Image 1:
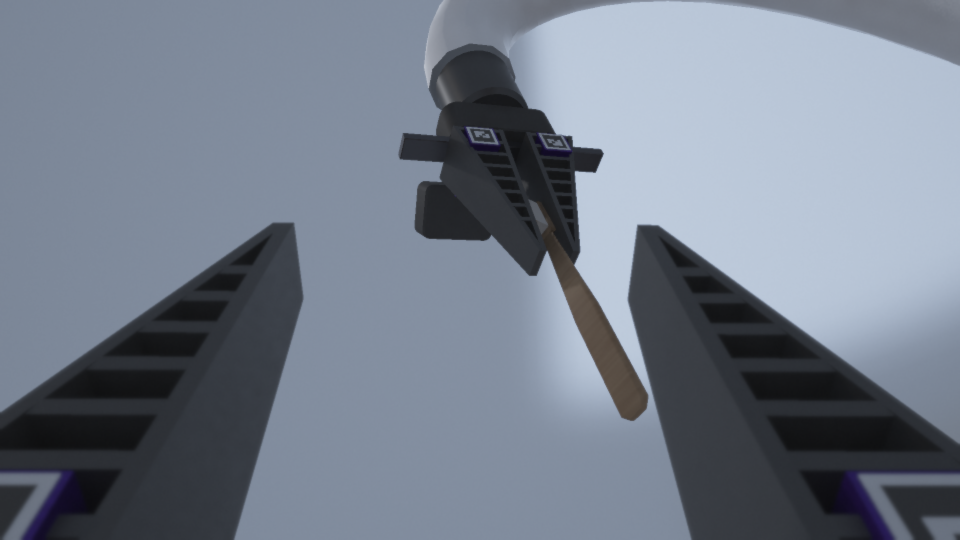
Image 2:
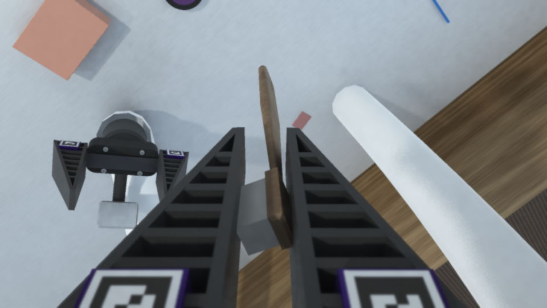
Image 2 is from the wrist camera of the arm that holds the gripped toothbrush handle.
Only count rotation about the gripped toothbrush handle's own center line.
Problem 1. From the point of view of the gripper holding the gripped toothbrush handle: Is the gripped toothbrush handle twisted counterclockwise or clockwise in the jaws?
counterclockwise
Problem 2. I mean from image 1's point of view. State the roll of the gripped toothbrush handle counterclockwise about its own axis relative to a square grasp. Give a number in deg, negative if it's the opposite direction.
-21
